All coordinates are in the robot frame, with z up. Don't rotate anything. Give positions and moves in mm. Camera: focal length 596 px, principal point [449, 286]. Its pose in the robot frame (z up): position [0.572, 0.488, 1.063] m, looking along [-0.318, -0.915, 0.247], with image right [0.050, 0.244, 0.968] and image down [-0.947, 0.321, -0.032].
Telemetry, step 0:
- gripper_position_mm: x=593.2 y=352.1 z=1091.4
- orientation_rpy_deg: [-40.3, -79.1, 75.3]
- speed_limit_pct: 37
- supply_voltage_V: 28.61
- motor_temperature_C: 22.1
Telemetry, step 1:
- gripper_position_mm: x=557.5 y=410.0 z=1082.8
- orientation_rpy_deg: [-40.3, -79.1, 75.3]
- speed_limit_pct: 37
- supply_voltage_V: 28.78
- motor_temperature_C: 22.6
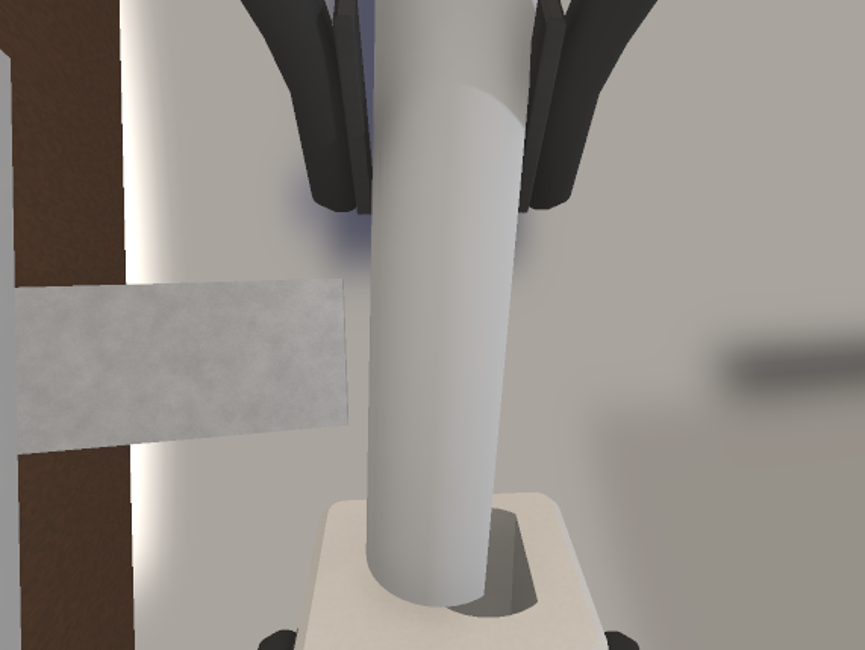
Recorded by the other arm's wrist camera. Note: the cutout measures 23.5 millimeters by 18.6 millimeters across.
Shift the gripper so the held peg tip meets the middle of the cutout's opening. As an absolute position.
x=557.1 y=411.6 z=1090.3
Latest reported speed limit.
37%
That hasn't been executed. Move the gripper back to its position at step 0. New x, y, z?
x=593.2 y=352.1 z=1091.4
